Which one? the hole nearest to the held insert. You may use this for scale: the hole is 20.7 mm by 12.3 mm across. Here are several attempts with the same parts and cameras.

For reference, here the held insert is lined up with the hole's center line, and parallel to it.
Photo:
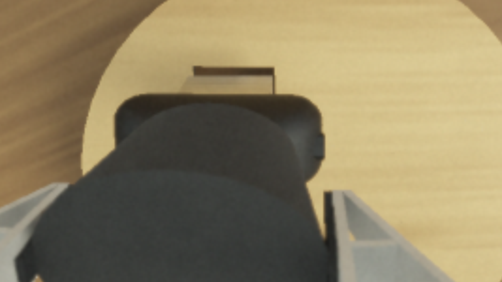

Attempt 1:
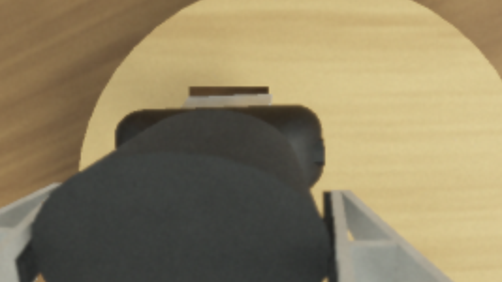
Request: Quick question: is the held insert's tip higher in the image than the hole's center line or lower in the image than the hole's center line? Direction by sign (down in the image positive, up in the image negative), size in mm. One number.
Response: -0.2

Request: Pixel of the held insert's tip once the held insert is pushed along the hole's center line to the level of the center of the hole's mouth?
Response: (235, 109)
